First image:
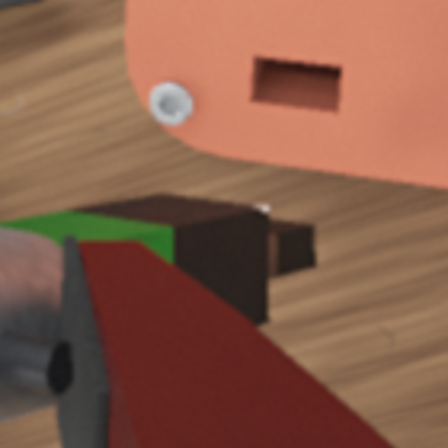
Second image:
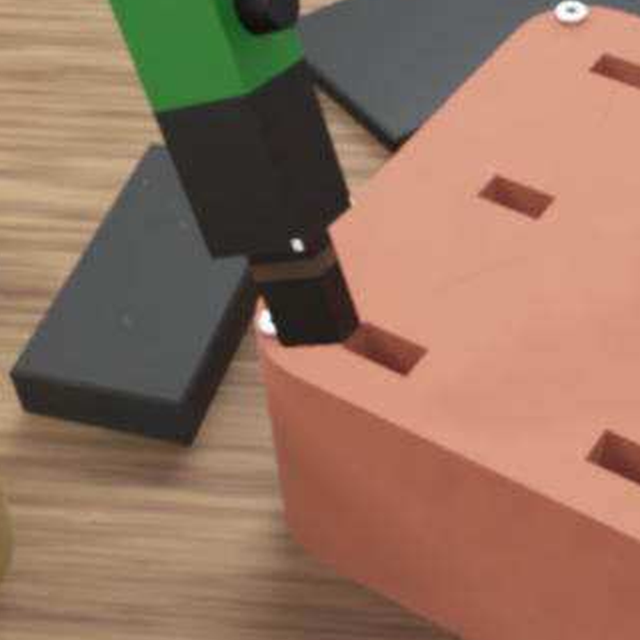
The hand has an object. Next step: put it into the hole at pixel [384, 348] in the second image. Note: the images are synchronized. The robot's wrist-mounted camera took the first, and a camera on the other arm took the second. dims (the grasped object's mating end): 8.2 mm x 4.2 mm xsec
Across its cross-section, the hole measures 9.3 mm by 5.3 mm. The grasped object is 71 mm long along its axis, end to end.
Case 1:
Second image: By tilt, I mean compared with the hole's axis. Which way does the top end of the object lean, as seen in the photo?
Left
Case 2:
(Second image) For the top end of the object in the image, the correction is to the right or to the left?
right
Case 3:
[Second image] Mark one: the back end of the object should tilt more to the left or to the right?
right
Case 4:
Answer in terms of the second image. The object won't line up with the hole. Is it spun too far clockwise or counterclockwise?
It's spun 8° too far counterclockwise.
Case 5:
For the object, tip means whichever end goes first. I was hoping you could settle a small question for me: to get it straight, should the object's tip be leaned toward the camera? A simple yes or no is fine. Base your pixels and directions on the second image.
No
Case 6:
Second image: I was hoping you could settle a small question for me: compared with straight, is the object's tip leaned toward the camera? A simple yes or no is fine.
Yes
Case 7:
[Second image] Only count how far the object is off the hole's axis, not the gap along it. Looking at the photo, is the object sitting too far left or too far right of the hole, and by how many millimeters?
Too far left, 7 mm
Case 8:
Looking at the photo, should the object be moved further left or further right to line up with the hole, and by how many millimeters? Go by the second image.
Further right, 7 mm
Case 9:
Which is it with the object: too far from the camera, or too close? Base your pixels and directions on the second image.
Too close to the camera, 10 mm.
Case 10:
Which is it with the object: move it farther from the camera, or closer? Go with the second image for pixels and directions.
Move it farther from the camera, 10 mm.
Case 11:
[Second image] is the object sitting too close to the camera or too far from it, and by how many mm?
too close to the camera, 10 mm
